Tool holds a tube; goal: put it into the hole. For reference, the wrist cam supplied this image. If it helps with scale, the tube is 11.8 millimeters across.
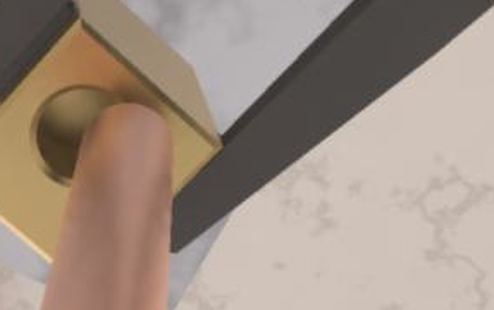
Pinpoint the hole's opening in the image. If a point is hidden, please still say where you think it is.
[82, 137]
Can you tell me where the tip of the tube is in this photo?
[127, 148]
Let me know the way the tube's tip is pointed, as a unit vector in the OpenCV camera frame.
[0.10, -0.42, 0.90]
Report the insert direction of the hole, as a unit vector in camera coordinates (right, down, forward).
[0.01, -0.43, 0.90]
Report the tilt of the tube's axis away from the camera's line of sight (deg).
16
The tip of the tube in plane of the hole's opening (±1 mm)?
no
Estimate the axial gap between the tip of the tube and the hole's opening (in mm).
5
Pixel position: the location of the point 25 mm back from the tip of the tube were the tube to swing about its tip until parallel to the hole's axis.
[138, 210]
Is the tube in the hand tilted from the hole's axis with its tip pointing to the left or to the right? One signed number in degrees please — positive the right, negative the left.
5
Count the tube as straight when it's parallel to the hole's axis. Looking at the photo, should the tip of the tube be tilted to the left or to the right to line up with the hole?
To the left.
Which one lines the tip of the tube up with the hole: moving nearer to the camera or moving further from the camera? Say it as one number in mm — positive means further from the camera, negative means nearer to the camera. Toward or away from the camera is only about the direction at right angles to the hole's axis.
-1
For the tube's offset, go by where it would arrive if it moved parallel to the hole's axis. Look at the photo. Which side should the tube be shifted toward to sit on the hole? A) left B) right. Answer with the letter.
A
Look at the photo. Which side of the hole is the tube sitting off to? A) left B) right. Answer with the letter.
B
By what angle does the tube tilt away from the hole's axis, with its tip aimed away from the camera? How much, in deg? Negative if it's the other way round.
1
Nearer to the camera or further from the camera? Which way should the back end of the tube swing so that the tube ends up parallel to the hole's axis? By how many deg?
1° further
